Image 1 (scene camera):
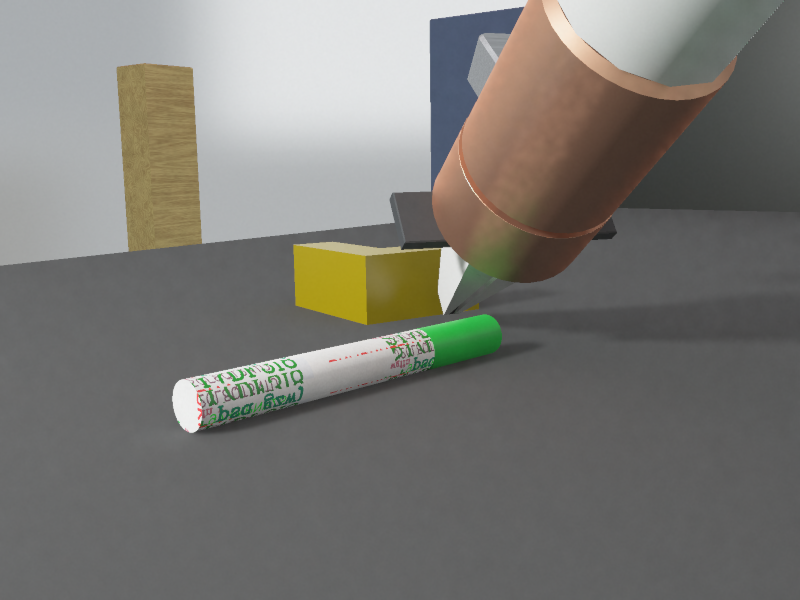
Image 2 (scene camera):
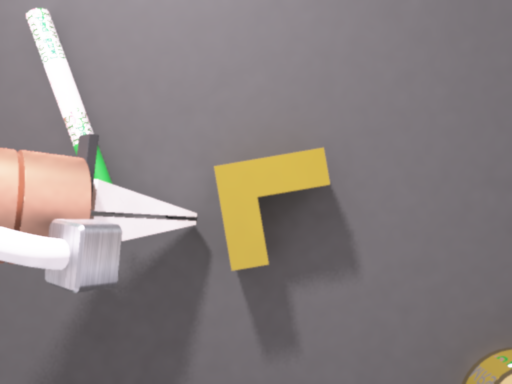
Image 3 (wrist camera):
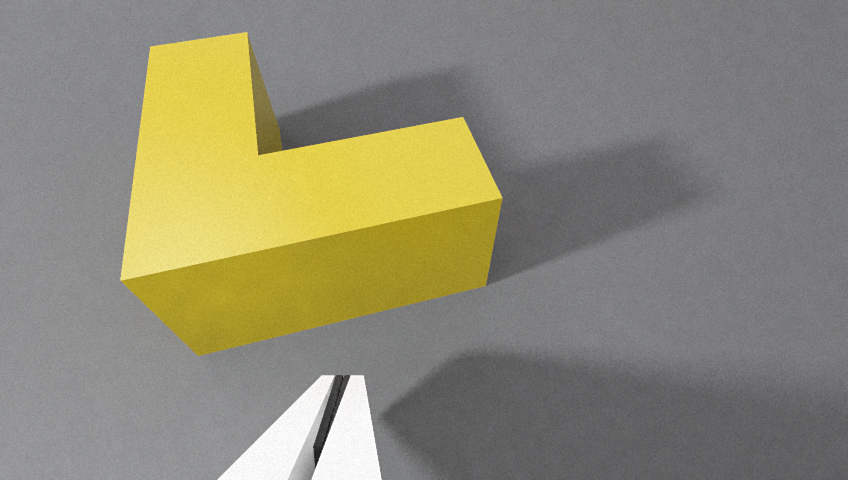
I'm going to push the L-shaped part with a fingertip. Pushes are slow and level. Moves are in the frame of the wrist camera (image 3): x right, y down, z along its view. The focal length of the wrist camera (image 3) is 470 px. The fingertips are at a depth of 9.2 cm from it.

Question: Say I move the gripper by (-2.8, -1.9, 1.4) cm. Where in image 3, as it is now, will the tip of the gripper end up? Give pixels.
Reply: (232, 294)

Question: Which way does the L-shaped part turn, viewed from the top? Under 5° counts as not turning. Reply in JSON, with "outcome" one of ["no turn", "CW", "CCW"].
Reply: {"outcome": "CW"}
